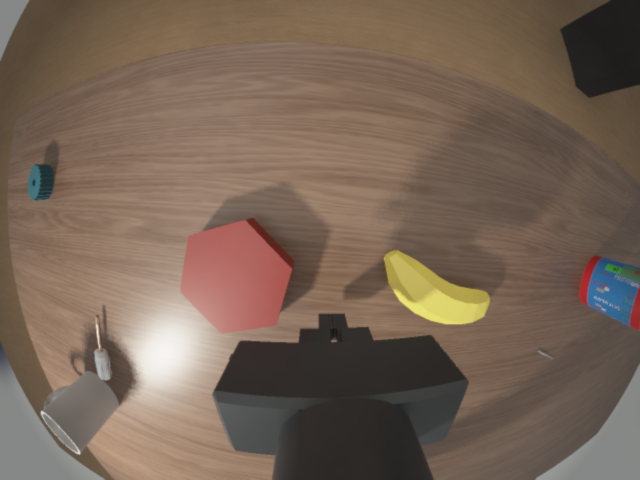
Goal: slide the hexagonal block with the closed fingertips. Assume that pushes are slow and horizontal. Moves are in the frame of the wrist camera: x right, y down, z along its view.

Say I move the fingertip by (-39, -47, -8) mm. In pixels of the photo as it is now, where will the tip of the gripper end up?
(274, 256)

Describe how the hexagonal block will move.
It slides, and turns counterclockwise by about 25° (seen from above).
